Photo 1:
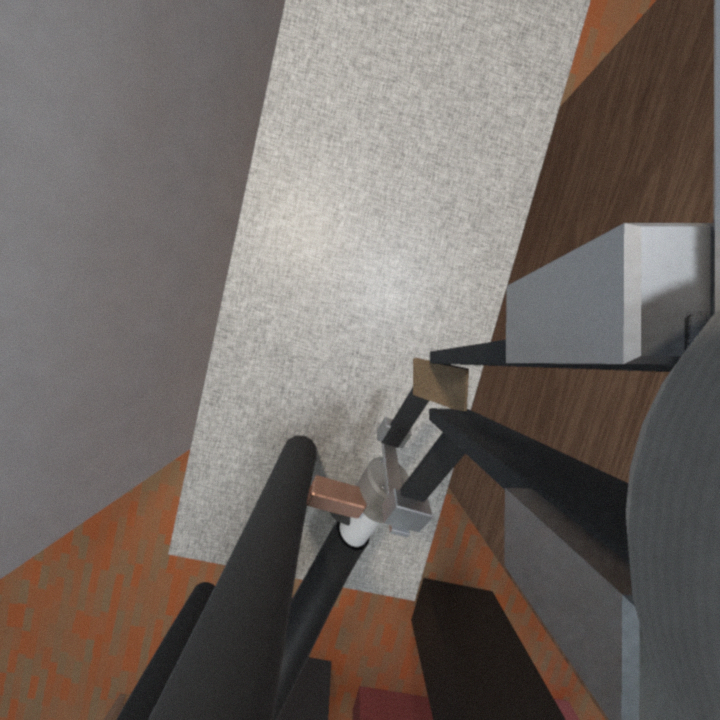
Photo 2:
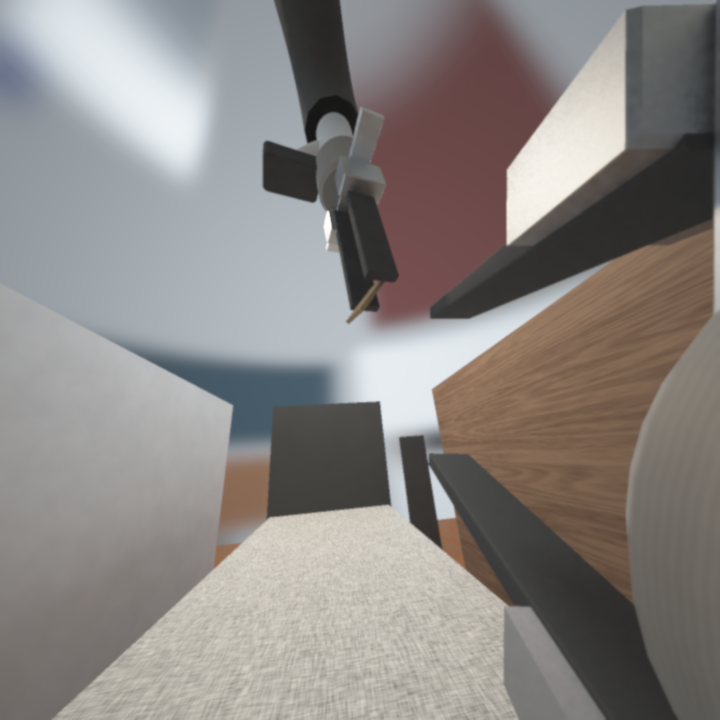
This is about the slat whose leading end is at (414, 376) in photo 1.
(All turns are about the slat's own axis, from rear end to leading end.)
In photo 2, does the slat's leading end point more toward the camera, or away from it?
Toward
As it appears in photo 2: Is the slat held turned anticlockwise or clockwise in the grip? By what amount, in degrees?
Clockwise, 13°
